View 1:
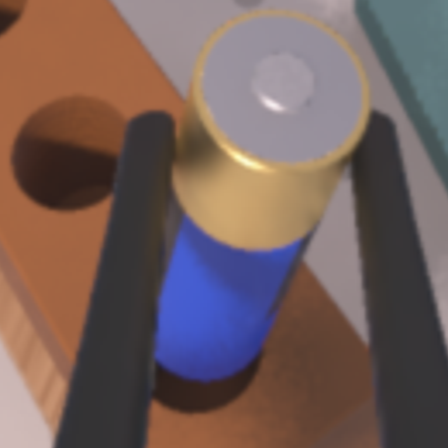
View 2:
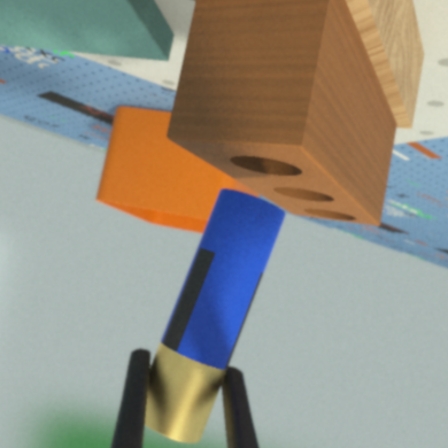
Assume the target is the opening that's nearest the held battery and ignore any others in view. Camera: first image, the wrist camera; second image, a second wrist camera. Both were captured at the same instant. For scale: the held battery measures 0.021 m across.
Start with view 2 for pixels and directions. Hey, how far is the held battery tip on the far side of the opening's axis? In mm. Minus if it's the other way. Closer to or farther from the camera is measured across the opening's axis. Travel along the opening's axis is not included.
1

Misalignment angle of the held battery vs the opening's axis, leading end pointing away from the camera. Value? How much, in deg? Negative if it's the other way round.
2

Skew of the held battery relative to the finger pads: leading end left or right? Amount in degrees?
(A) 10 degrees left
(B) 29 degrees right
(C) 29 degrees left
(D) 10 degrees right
D

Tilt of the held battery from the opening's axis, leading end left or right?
Right

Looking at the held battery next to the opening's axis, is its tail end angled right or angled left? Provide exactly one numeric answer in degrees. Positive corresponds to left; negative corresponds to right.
10
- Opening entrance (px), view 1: (196, 339)
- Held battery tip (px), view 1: (202, 309)
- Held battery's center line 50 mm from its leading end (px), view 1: (254, 163)
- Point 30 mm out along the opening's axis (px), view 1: (186, 267)
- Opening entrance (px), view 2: (265, 166)
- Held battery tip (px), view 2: (253, 201)
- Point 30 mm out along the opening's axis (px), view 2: (246, 263)
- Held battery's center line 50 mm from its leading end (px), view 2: (191, 359)
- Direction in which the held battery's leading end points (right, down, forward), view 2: [0.37, -0.92, 0.11]
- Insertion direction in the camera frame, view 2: [0.20, -0.97, 0.11]
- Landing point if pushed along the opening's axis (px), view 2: (260, 165)
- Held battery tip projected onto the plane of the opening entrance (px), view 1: (205, 334)
